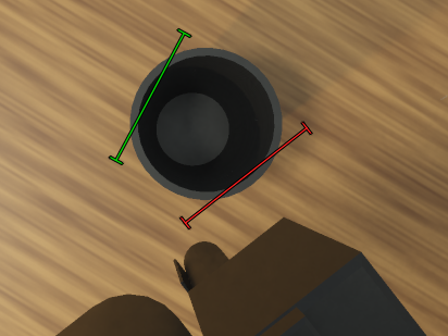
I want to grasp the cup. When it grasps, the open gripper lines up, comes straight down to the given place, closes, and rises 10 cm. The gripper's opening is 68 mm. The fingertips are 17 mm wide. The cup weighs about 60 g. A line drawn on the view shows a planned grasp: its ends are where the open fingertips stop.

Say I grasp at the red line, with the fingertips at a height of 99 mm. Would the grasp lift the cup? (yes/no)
no
